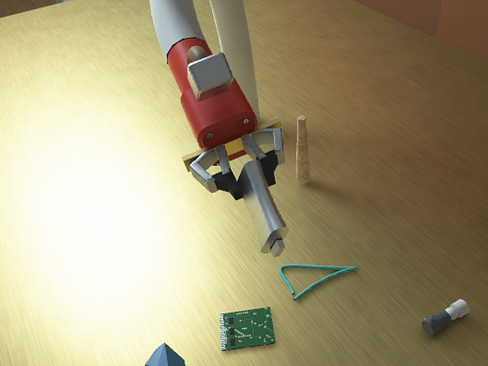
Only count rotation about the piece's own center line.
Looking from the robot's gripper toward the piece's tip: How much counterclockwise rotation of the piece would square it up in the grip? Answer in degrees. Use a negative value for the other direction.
-27.1
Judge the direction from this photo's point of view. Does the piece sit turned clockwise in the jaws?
yes
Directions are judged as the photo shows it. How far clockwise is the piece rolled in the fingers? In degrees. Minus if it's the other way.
+27.1
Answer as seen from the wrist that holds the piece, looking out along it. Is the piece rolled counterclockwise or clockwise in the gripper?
counterclockwise
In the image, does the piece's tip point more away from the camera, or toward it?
toward
